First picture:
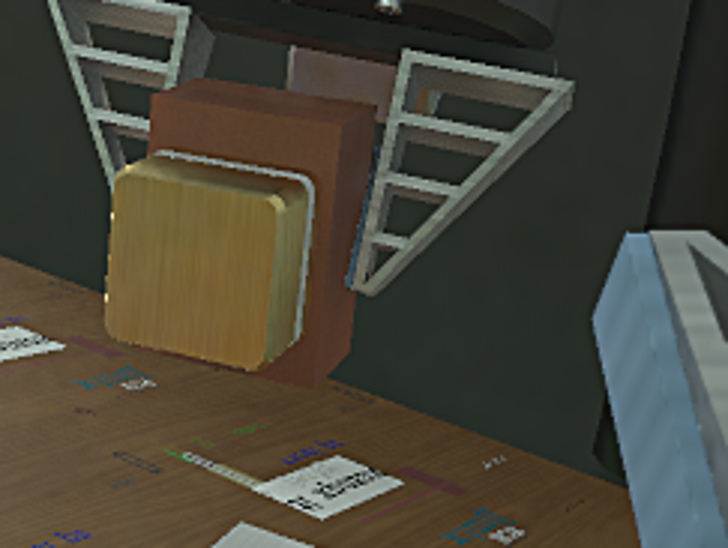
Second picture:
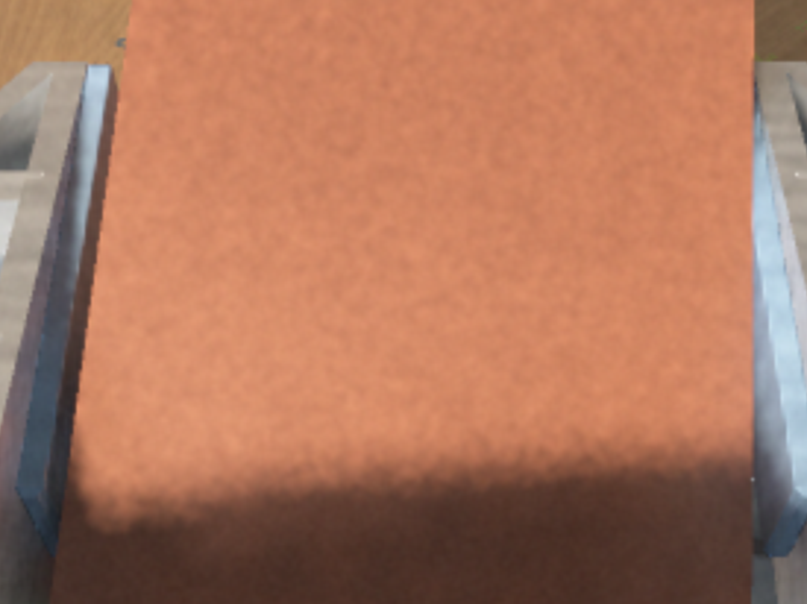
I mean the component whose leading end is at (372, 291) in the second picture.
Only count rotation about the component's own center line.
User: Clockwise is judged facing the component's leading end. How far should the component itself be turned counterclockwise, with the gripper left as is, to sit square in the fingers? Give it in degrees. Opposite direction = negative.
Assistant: -4

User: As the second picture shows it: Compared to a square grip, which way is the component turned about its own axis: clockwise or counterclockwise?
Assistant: clockwise
